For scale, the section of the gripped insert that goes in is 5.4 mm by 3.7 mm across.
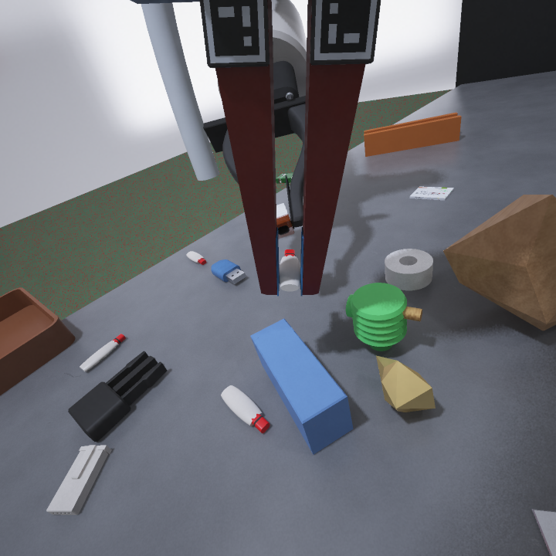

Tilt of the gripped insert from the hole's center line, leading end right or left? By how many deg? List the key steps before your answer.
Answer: Leading end at [289, 252]
30 mm back along its center line: [289, 285]
If it were straight, that would be at [300, 288]
The difference has a component of 9.5 px left
At about 2.31 px/mm, that's 9.5 / 2.31 = 4.1 mm
Its back end leans asin(4.1 / 30) = 8° that way, so its leading end points right
=> Right, 8°
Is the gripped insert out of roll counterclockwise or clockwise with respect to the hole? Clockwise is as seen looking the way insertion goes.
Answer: Clockwise
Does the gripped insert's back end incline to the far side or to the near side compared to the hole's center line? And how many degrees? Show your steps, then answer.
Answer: Leading end at [289, 252]
30 mm back along its center line: [289, 285]
If it were straight, that would be at [300, 288]
The difference has a component of 5.6 px to the near side
At about 1.78 px/mm, that's 5.6 / 1.78 = 3.1 mm
Its back end leans asin(3.1 / 30) = 6° that way, so its leading end points to the far side
=> Near side, 6°
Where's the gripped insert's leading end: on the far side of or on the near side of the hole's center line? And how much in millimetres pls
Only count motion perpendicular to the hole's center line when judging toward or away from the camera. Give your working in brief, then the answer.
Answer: Leading end at [289, 252], hole at [283, 230]
Gap along the axis ≈ 17.4 mm
Pushed straight in, it lands at [284, 235]
Its miss has a component of 5.9 px to the far side
Scale that way ≈ 1.58 px/mm
Offset = 5.9 / 1.58 = 3.7 mm
=> Far side, 3.7 mm
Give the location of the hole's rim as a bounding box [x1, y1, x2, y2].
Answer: [277, 225, 288, 234]
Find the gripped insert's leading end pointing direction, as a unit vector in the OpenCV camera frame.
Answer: [0.03, -0.54, 0.84]
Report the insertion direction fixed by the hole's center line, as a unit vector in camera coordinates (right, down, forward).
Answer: [-0.13, -0.59, 0.80]
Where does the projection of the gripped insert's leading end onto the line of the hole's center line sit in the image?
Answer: [288, 246]
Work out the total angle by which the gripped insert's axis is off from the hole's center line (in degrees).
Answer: 10°
